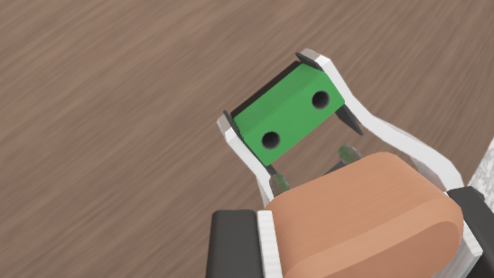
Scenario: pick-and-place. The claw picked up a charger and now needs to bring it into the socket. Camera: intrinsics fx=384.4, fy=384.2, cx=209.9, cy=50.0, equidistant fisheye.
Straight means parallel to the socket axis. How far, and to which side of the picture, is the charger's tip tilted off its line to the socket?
5° to the right

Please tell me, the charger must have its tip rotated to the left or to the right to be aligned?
To the left.

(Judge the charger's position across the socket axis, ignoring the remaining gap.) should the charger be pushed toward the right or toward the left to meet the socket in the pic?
toward the right

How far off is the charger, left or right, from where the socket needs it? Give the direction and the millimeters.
1.4 mm left

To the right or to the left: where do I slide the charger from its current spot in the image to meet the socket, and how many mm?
To the right, 1.4 mm

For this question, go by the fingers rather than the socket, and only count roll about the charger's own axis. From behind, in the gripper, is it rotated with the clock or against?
against

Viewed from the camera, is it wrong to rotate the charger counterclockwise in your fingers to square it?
Yes

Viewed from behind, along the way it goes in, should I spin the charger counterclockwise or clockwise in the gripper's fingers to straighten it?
clockwise

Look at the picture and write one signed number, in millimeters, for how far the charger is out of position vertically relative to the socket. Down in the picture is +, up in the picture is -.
+6.7 mm

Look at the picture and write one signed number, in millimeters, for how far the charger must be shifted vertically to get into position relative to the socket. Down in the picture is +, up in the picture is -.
-6.7 mm

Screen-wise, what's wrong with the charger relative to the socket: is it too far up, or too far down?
It's too far down on the screen.

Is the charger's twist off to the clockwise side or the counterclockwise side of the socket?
clockwise

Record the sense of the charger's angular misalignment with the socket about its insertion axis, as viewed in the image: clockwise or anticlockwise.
clockwise

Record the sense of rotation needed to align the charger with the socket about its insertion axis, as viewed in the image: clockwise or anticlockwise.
anticlockwise
